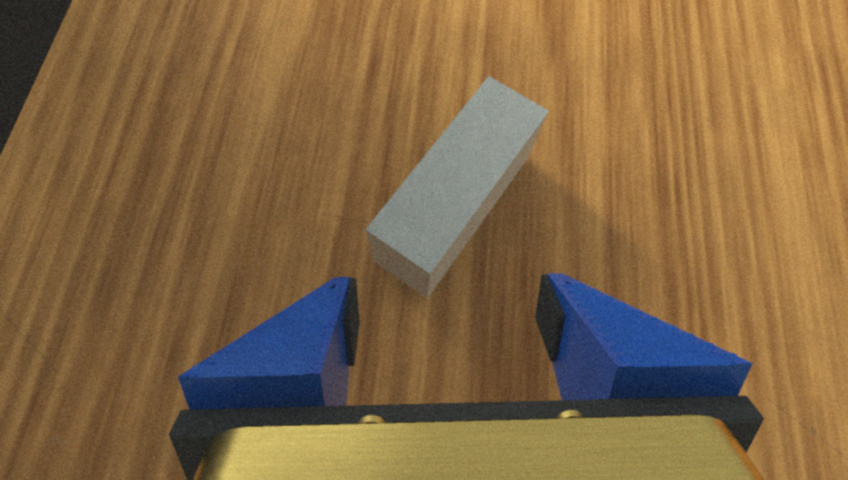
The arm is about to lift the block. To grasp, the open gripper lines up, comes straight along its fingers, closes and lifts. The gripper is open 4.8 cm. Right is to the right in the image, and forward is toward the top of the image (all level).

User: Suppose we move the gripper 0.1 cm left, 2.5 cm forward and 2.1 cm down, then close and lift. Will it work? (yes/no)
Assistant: no
